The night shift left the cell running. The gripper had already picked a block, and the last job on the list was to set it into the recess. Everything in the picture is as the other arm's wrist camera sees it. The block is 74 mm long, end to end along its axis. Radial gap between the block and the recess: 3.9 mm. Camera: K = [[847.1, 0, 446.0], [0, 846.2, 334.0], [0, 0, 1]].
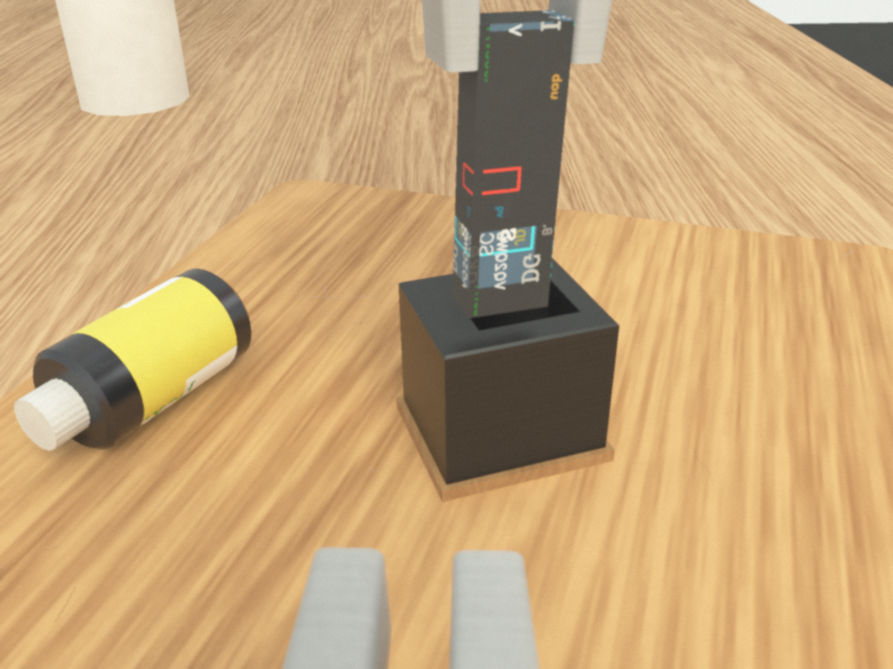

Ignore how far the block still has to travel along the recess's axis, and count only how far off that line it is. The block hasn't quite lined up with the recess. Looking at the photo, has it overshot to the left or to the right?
It has overshot to the left.

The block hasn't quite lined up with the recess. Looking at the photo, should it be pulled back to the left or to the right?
It should be pulled back to the right.

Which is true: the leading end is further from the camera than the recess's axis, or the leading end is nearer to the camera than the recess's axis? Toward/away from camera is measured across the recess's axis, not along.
Nearer

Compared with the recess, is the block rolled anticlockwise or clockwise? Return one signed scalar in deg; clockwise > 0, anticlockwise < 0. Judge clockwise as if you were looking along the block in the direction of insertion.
0

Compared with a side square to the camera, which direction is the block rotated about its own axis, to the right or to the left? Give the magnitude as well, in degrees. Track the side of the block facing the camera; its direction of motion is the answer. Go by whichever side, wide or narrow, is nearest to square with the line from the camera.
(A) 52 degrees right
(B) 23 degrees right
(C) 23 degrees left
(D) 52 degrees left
B

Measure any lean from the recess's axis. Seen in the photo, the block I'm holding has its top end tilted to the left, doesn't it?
No

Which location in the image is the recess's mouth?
[516, 304]

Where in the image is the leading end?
[499, 301]

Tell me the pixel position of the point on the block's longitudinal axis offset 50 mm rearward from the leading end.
[510, 120]

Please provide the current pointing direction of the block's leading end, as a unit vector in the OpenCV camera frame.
[-0.02, 0.86, 0.52]

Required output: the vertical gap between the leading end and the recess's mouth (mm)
8 mm

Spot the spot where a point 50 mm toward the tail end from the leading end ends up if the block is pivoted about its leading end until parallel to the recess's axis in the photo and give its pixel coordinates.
[504, 121]

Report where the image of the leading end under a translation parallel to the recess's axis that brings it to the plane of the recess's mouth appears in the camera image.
[499, 326]

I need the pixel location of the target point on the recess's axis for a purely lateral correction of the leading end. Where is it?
[517, 279]
